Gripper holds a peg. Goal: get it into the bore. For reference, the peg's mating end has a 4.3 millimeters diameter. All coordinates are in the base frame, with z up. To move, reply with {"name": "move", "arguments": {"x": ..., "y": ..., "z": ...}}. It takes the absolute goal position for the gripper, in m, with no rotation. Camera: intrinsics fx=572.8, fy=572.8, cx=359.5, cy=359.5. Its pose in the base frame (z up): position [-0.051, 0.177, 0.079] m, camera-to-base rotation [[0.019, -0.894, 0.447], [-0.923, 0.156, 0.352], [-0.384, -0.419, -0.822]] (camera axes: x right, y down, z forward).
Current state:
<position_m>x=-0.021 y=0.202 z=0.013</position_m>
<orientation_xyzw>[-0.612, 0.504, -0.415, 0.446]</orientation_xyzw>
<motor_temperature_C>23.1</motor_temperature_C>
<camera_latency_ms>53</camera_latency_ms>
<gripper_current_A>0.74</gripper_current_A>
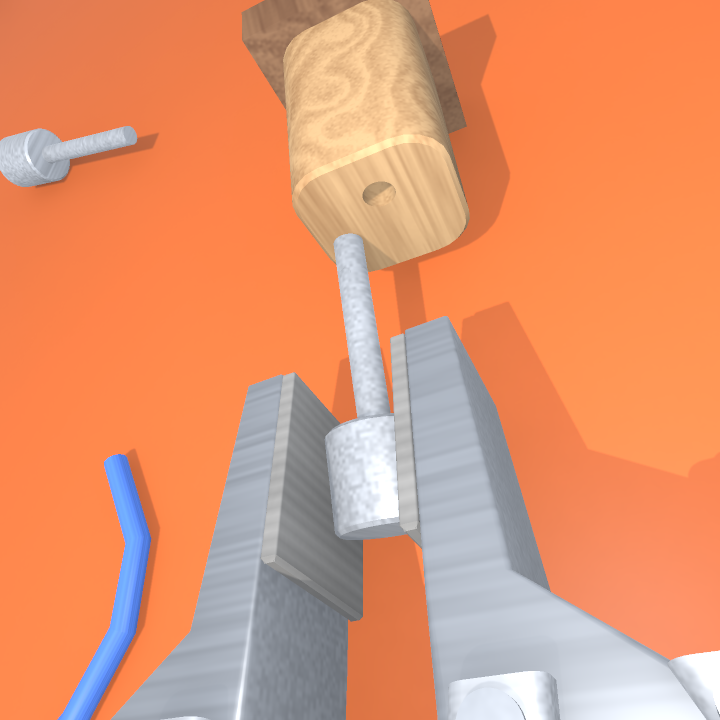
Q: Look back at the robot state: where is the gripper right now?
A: x=-0.021 y=0.202 z=0.013
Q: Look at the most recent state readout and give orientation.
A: [-0.612, 0.504, -0.415, 0.446]
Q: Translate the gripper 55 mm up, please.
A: {"name": "move", "arguments": {"x": -0.021, "y": 0.202, "z": 0.068}}
